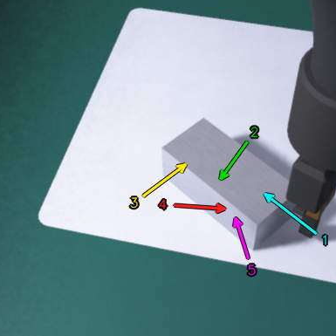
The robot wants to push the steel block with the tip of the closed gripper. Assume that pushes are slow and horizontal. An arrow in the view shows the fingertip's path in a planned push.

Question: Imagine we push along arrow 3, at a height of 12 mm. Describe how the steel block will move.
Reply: It slides, and turns clockwise by about 20° (seen from above).
